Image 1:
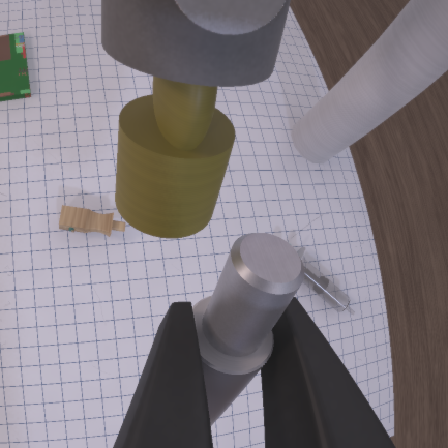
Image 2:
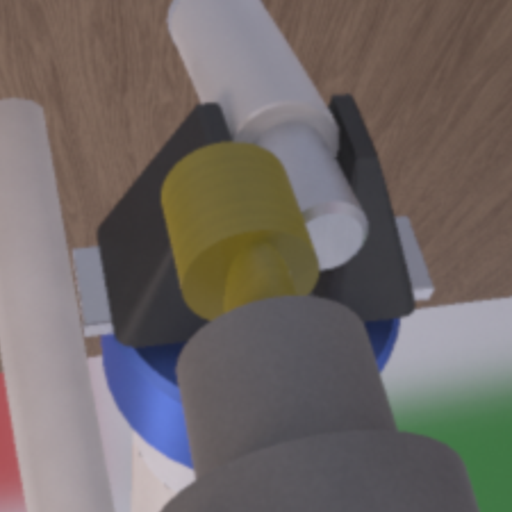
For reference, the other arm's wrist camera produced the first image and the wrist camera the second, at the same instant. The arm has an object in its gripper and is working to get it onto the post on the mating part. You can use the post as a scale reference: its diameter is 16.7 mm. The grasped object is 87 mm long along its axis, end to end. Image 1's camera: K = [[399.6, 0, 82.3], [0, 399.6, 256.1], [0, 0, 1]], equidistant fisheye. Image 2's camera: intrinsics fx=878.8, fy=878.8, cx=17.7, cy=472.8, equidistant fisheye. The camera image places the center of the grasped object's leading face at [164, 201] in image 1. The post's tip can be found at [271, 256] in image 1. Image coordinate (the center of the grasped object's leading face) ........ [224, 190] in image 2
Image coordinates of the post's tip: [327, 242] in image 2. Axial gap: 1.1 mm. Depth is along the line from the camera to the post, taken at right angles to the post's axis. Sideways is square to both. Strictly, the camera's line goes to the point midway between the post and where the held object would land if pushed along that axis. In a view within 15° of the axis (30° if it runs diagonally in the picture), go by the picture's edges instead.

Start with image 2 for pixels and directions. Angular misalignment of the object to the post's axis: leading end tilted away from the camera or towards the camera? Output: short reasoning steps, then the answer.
Leading end at [224, 190]
50 mm back along its center line: [295, 450]
If it were straight, that would be at [309, 434]
The difference has a component of 11.9 px away from the camera
At about 4.14 px/mm, that's 11.9 / 4.14 = 2.9 mm
Its back end leans asin(2.9 / 50) = 3° that way, so its leading end points towards the camera
Answer: towards
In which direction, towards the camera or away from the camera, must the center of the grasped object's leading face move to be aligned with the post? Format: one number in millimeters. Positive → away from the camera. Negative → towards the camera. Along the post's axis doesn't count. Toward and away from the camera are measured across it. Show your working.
Image 2: leading end at [224, 190], post at [327, 242]
Image 1: leading end at [164, 201], post at [271, 256]
Let g be the gap along the axis, d the offset away from image 2's camera, and s the offset to the right in image 2
s ≈ -13.1 mm
In image 2 it looks -14.7 mm out along the axis: 0.72 g + 0.69 d + 0.04 s = -14.7
In image 1 it looks 0.2 mm out along the axis: 0.75 g - 0.32 d + 0.58 s = 0.2
Solving: g = 1.1 mm, d = -21.7 mm
Answer: 21.7
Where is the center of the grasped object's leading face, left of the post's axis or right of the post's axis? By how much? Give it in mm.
left, 13.1 mm
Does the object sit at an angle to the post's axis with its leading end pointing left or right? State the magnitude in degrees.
right, 3°
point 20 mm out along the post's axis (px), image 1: [307, 177]
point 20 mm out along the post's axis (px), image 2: [362, 322]
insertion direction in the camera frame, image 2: [-0.07, -0.83, 0.56]
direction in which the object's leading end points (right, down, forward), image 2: [-0.05, -0.87, 0.49]
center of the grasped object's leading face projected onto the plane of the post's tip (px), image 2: [223, 186]
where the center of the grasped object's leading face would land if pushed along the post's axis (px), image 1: [163, 205]
